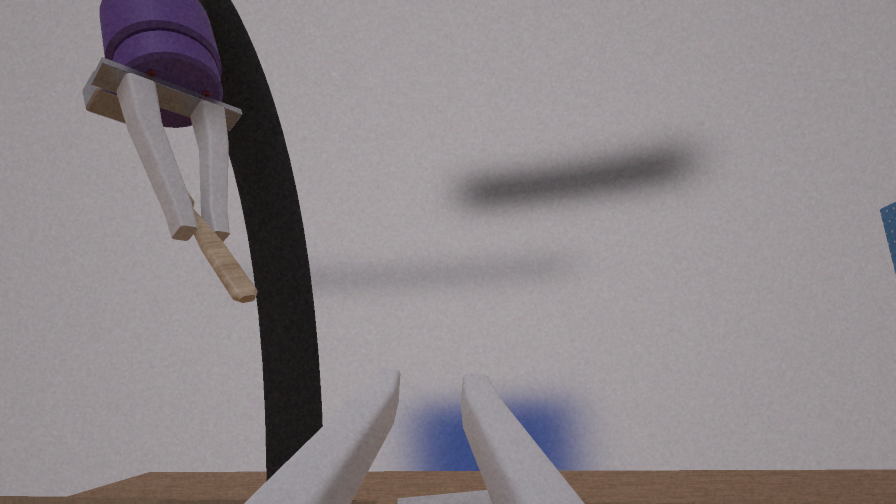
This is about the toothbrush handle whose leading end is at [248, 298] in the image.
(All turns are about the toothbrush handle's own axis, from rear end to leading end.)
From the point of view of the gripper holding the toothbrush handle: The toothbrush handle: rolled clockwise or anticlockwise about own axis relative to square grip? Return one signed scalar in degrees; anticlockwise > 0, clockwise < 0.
-16
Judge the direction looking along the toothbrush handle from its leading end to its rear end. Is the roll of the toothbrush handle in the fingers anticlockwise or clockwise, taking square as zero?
anticlockwise
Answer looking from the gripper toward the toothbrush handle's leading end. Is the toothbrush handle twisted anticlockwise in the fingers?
no
